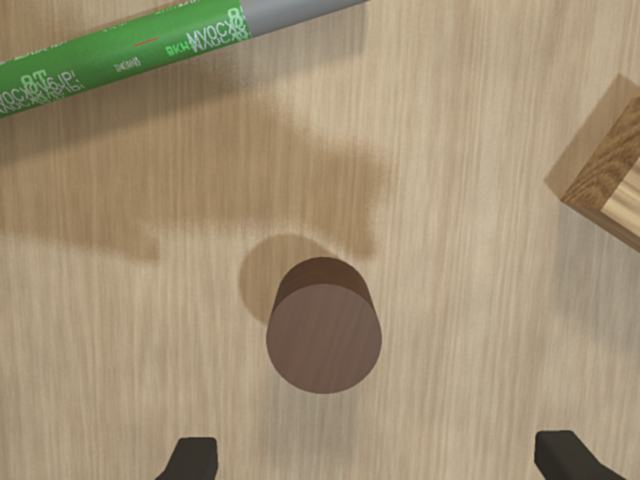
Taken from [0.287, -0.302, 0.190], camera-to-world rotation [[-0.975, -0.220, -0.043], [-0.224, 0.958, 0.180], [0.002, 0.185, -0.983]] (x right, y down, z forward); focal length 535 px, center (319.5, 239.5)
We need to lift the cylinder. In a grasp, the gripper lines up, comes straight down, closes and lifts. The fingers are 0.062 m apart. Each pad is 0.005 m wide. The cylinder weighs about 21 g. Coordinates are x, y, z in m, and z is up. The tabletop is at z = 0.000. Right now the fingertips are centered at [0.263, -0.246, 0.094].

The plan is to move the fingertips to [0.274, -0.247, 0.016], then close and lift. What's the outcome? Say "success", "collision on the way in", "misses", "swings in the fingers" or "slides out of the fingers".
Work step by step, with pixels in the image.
Open fingertips: [228, 309] and [411, 306]
Their height above the table: 0.016 m
Way in: clear.
The fingers overlap it by 0.021 m from their tips.
Width at the pads: 0.034 m
Once gripped, the pads press on it about 5° from head-on.
Weight: about 21 g
Center of mass: [323, 319], 0.003 m horizontally from the middle of where it's gripped
The pads can hold that.
Answer: success

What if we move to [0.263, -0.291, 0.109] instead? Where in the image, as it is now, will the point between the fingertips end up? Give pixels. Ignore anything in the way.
[457, 243]

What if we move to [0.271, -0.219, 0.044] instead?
[310, 429]

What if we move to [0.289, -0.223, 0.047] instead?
[251, 407]

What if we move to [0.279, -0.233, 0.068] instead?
[290, 421]

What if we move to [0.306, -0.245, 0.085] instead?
[172, 384]
